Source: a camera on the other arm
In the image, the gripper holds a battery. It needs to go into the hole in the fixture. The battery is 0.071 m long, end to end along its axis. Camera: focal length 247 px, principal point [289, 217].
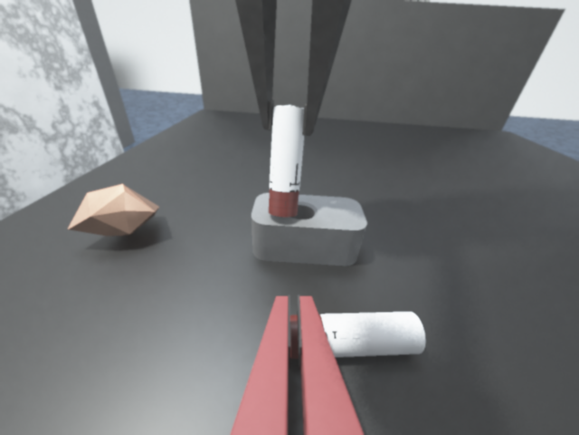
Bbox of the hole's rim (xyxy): [287, 202, 315, 218]
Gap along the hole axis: 3.4 mm
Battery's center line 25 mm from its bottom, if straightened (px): [283, 182]
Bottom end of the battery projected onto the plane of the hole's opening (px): [282, 217]
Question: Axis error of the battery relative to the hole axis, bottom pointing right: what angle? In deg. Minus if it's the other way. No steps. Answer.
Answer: -1
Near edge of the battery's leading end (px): [281, 217]
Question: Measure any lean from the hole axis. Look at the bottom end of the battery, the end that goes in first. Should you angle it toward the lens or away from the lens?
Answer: away
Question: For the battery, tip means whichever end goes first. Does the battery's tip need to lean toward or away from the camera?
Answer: It needs to lean away from the camera.
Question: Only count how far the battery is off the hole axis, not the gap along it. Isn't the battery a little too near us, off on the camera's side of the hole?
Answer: Yes
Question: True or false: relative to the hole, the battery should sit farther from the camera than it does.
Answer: True
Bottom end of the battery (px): [282, 213]
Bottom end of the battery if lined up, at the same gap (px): [301, 206]
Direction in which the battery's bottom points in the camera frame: [-0.08, 0.96, 0.26]
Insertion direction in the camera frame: [-0.05, 0.82, 0.57]
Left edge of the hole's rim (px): [287, 209]
